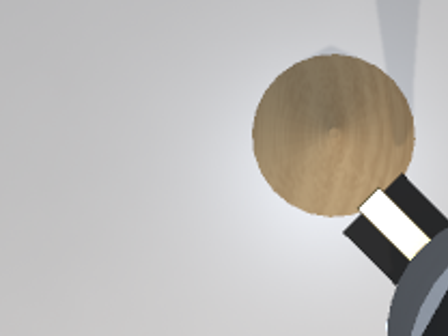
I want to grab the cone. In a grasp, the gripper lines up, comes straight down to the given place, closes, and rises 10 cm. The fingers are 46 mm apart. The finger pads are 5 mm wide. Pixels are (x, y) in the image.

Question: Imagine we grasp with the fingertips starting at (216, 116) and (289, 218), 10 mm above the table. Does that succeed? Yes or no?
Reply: No
